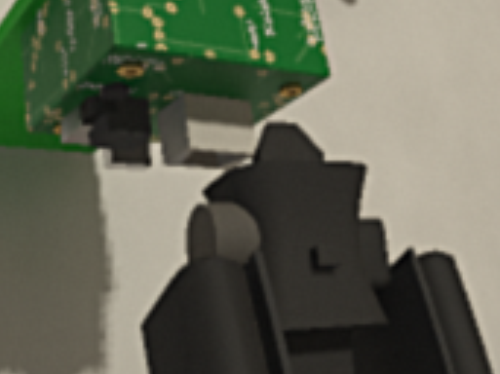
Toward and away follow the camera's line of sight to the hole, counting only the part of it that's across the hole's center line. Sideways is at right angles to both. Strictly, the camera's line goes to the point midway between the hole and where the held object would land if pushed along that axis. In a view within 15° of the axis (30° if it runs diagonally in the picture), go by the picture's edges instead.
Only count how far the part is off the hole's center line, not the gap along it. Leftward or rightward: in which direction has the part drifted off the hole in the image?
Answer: Rightward

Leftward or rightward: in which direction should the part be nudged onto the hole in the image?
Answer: Leftward

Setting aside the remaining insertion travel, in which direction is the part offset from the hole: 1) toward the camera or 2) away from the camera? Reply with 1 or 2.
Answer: 1

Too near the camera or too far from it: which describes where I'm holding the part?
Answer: Too near the camera.

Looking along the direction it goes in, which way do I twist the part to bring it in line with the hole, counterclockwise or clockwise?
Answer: Twist it 9° clockwise.

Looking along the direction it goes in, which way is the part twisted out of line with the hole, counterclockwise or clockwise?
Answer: It's twisted 9° counterclockwise out of line.
